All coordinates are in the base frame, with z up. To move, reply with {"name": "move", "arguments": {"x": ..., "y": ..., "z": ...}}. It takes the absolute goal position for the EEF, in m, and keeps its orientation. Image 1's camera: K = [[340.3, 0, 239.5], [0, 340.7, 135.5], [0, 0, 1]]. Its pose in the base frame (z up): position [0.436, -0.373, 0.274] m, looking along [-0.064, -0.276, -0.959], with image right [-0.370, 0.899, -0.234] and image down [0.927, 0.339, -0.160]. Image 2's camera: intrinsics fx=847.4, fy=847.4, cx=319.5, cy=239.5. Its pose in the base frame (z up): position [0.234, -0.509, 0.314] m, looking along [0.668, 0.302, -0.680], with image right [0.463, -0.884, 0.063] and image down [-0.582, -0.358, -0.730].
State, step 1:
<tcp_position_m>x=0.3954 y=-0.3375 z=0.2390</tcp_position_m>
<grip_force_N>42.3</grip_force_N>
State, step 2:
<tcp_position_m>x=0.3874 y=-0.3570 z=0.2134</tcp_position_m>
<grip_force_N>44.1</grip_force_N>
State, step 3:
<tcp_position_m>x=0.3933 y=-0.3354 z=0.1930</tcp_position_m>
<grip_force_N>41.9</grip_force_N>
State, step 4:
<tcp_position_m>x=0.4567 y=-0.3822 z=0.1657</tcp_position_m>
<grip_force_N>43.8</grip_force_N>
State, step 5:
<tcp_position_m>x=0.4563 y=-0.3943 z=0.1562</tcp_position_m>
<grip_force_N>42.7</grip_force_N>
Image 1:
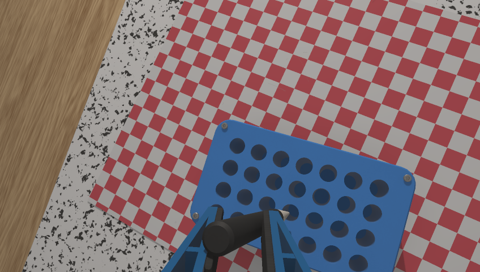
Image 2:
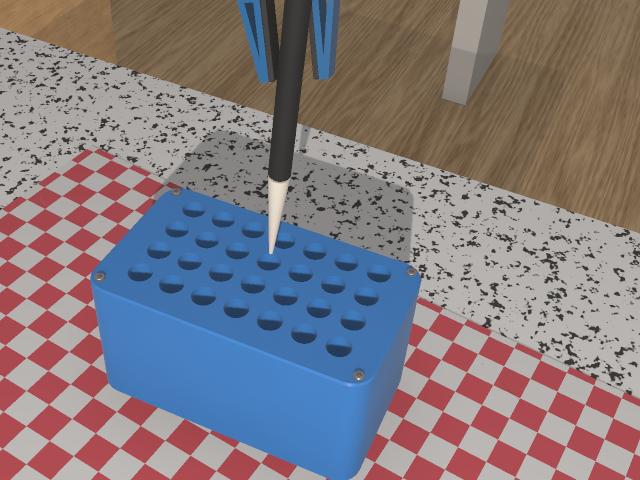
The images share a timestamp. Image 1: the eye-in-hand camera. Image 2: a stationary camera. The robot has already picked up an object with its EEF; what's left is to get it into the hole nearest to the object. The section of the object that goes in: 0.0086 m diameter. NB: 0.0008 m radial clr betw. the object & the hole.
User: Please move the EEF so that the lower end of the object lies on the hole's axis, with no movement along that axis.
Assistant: {"name": "move", "arguments": {"x": 0.4561, "y": -0.3936, "z": 0.1562}}
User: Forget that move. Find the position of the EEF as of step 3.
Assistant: x=0.3933 y=-0.3354 z=0.1930
